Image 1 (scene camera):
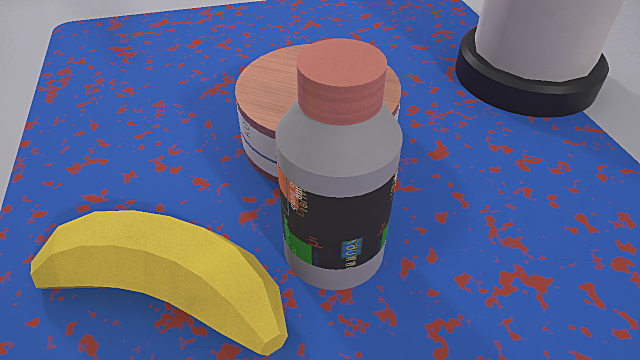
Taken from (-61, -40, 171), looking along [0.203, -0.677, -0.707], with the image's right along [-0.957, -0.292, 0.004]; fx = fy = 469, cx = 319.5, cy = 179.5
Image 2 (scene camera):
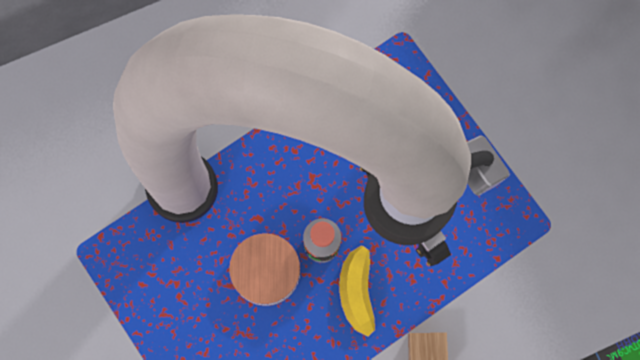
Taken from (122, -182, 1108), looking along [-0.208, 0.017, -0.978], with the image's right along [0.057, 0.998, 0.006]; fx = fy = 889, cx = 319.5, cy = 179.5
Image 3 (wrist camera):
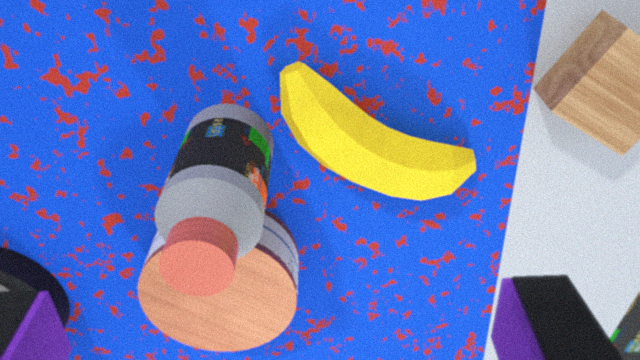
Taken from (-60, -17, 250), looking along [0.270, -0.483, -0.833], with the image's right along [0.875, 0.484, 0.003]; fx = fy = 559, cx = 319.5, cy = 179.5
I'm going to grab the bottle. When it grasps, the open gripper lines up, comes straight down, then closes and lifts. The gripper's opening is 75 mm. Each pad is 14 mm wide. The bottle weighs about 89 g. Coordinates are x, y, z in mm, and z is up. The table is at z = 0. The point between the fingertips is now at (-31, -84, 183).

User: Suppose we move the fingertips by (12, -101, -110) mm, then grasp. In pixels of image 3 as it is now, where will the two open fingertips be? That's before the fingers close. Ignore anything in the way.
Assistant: (125, 276) and (299, 271)

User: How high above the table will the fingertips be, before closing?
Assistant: 73 mm

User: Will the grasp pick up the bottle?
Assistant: No

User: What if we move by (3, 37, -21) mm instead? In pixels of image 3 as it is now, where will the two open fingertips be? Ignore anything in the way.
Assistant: (182, 103) and (615, 88)

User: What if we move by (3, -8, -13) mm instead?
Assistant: (88, 300) and (462, 289)
